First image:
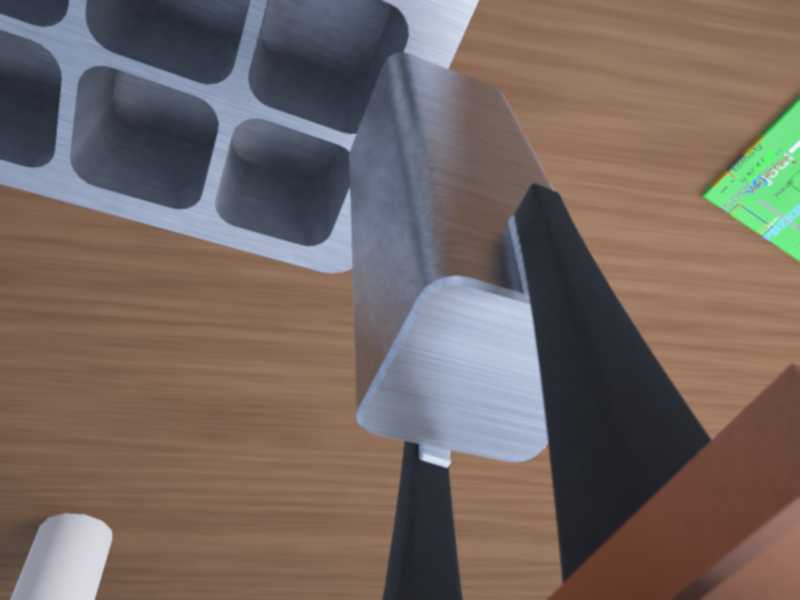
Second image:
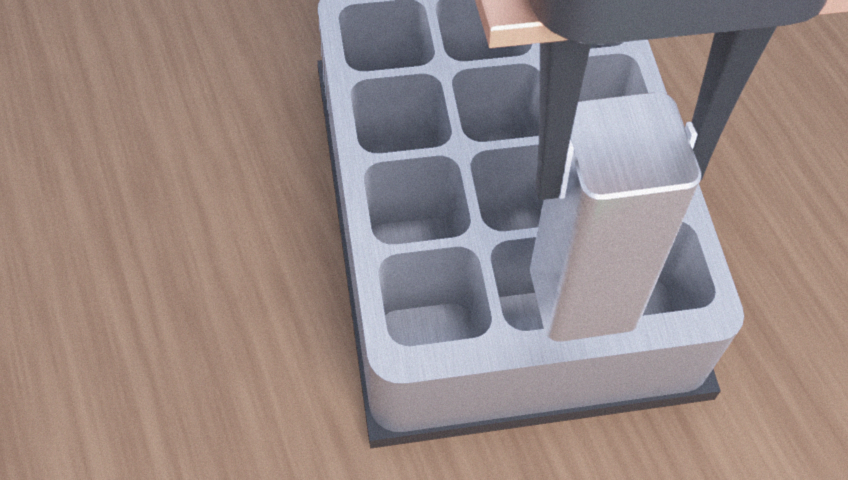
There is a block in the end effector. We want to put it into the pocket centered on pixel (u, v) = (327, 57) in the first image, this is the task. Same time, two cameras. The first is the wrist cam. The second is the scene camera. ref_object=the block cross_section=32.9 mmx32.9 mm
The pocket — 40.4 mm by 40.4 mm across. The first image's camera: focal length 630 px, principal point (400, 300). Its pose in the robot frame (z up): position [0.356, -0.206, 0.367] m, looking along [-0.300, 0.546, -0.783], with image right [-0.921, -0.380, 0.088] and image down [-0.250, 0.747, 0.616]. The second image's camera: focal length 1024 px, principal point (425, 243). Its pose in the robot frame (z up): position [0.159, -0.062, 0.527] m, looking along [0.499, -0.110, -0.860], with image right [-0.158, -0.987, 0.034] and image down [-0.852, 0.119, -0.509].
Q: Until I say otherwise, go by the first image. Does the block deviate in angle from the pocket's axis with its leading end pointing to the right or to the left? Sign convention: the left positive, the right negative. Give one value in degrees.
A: -1

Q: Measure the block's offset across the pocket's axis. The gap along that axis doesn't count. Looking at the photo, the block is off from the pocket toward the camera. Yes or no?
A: No

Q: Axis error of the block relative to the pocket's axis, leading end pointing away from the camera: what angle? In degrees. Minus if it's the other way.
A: -1

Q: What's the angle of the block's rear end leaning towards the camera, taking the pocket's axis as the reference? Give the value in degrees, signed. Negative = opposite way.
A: -1

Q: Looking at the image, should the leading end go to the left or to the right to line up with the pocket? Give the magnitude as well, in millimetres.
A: Left, 23.5 mm

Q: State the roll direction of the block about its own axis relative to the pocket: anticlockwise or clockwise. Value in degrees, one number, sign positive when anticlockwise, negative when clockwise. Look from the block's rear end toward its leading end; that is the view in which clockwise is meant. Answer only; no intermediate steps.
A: 0
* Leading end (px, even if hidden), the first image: (425, 129)
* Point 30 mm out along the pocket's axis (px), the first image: (327, 94)
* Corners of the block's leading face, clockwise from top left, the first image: (392, 49), (507, 95), (454, 198), (347, 162)
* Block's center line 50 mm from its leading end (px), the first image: (452, 237)
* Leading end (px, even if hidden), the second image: (583, 295)
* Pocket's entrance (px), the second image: (547, 280)
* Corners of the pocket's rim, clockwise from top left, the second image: (486, 242), (585, 230), (610, 320), (506, 333)
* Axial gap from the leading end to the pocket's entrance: 35.7 mm
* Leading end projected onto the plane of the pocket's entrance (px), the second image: (567, 339)
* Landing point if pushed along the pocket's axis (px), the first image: (411, 82)
